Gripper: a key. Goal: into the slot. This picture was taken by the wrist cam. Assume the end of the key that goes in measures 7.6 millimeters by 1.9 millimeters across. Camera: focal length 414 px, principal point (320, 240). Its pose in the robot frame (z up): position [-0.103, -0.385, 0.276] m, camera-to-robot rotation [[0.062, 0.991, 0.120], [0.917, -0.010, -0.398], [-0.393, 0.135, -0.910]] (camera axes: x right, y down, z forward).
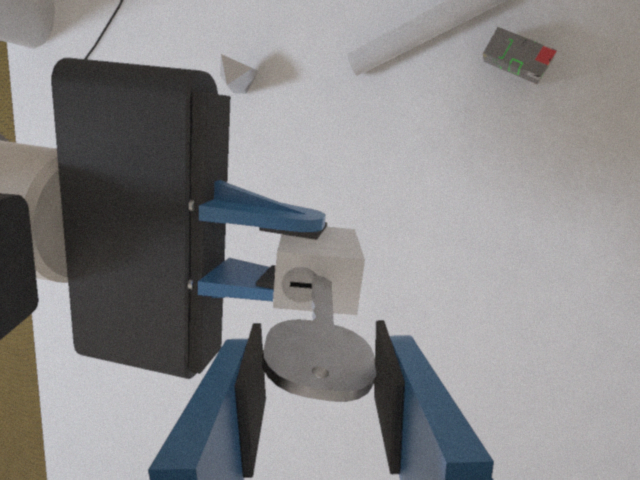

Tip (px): (320, 278)
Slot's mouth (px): (300, 285)
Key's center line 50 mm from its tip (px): (319, 368)
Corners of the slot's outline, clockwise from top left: (290, 281), (312, 283), (311, 288), (289, 286)
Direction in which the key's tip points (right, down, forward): [0.01, -0.33, 0.94]
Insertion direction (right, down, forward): [-0.01, -0.30, 0.95]
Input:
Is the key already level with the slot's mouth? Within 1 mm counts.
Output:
Yes
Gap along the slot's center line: 0.7 mm
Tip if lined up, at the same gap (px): (300, 285)
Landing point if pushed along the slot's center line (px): (320, 277)
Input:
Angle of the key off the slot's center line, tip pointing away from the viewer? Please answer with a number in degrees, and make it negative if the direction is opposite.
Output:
-2
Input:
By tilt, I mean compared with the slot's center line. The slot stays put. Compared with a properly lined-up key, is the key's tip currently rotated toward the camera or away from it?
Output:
The tip is rotated 2° toward the camera.
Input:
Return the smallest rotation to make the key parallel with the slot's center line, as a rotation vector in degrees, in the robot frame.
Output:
[-1, -2, 1]
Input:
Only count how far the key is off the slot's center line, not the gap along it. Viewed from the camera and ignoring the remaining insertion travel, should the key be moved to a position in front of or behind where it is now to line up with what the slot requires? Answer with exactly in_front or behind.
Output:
behind
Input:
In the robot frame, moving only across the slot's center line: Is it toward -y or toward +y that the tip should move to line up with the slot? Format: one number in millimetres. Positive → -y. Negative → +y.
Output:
+6.5
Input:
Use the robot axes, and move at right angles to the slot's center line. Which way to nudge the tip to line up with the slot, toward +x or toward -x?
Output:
+x
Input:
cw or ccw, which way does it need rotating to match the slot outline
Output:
ccw
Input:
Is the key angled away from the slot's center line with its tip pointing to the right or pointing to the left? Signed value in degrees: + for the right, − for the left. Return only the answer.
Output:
+1
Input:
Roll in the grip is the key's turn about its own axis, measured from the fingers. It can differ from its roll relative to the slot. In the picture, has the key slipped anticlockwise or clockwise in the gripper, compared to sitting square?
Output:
clockwise
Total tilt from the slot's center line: 2°
